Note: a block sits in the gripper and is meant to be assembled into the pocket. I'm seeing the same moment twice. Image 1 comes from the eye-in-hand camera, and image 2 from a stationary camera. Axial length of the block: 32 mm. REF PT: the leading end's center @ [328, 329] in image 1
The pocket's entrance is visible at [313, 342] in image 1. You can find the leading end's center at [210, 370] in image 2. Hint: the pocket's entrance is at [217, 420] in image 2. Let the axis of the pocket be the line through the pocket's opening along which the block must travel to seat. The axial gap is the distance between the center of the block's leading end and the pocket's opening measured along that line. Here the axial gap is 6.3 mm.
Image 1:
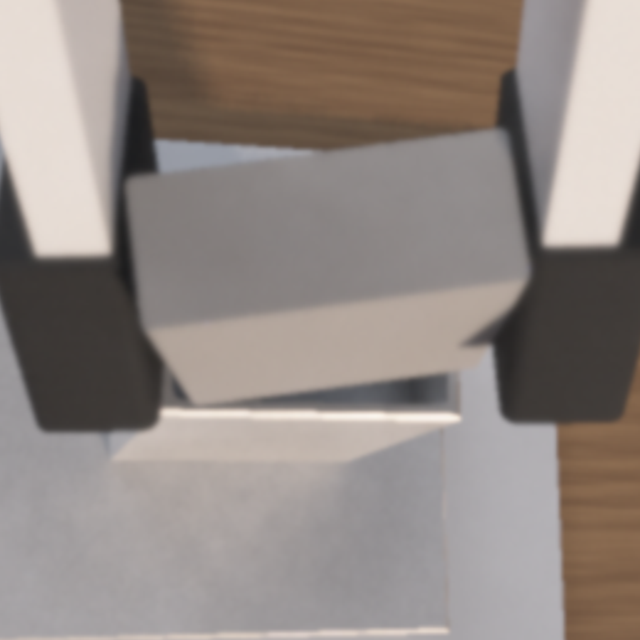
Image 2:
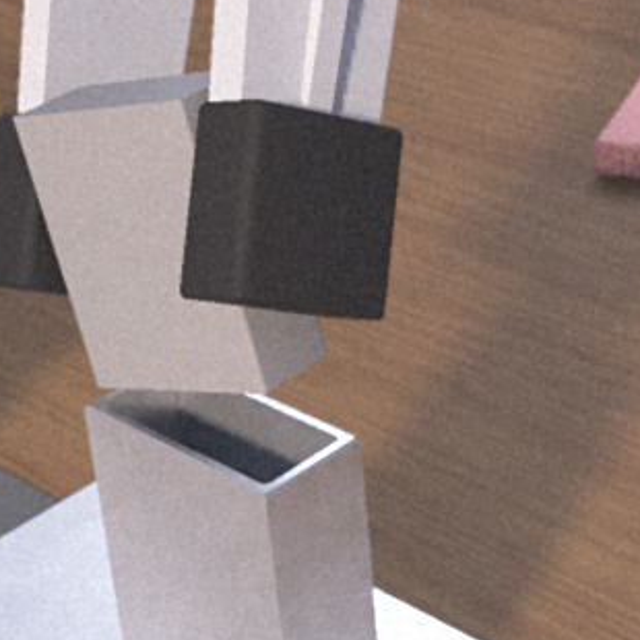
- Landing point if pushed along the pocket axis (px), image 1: [310, 341]
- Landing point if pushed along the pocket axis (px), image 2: [216, 419]
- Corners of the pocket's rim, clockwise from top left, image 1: [172, 277], [445, 289], [448, 405], [172, 400]
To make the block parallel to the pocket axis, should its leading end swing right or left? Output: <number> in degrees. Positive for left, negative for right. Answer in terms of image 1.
15
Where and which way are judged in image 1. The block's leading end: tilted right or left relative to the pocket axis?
Right
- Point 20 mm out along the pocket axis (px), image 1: [375, 297]
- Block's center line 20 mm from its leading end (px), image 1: [327, 273]
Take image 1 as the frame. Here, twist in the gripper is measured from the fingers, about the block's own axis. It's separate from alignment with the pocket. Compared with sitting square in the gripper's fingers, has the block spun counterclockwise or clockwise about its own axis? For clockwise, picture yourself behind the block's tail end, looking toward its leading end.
Counterclockwise
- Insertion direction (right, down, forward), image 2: [0.12, 0.88, 0.47]
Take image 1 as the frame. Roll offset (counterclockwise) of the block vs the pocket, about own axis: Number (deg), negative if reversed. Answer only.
6
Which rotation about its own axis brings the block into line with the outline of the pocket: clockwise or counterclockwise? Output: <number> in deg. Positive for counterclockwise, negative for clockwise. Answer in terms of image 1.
-6
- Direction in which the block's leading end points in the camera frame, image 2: [0.28, 0.92, 0.26]
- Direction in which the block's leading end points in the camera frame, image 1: [0.01, 0.15, 0.99]
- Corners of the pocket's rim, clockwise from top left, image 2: [100, 404], [174, 362], [341, 438], [265, 486]
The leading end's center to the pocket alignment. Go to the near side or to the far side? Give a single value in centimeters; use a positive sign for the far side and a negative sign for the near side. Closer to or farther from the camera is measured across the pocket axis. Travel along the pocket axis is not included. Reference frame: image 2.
0.0
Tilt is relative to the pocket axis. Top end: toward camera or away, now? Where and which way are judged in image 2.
away
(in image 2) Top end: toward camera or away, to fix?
toward
